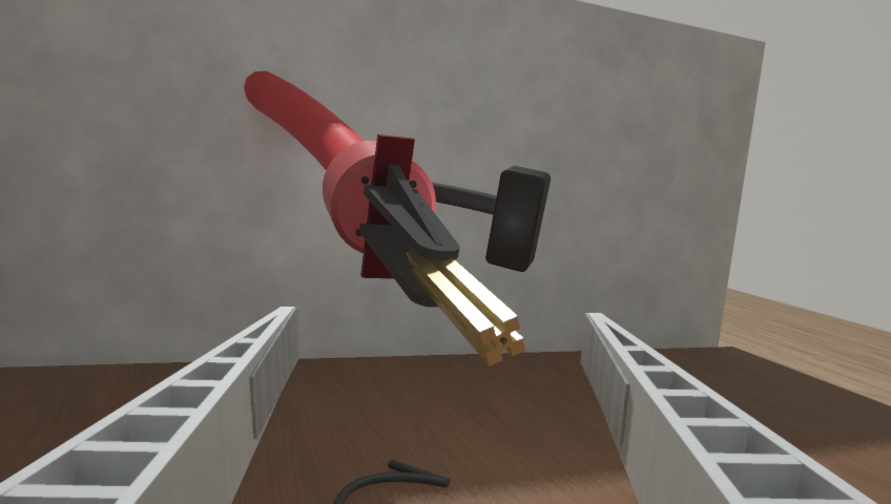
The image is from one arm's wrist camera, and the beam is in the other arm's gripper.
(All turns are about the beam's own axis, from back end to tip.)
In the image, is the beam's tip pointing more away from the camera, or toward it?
toward
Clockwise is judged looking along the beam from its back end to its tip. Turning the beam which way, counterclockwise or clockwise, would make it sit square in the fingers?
counterclockwise
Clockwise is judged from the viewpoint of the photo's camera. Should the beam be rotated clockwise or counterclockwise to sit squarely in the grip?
clockwise
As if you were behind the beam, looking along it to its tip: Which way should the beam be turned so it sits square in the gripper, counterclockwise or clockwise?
counterclockwise
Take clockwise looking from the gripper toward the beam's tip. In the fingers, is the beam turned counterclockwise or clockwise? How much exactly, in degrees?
clockwise, 23.8 degrees
